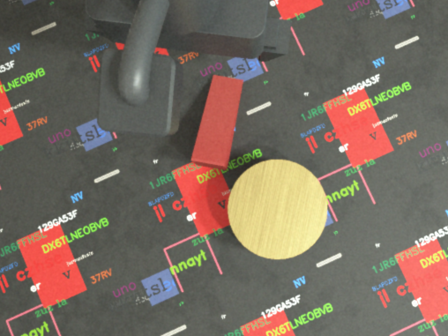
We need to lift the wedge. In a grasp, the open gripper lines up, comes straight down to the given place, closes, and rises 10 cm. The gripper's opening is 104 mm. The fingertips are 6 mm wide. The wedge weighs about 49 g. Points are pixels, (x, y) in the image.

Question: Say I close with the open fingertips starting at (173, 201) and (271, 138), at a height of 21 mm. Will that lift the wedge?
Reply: No
